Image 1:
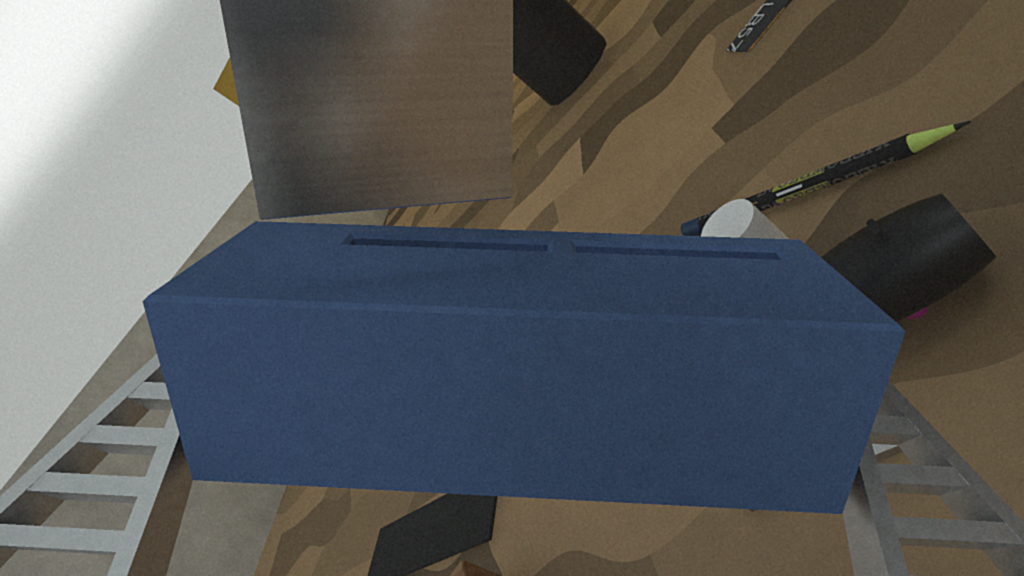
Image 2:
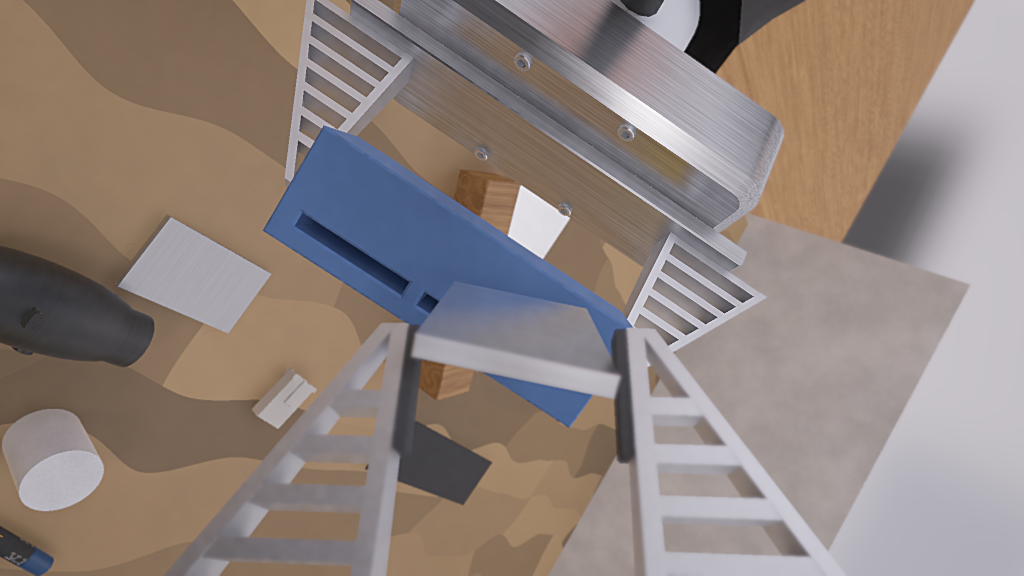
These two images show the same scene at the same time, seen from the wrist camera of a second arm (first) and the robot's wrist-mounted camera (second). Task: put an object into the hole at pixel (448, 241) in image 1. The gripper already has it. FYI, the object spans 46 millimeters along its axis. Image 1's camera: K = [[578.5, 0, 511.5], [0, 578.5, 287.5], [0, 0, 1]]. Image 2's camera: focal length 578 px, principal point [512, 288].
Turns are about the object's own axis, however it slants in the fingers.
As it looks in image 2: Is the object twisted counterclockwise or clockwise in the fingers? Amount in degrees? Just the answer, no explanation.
Clockwise, 11.0°

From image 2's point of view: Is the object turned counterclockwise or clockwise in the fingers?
Clockwise
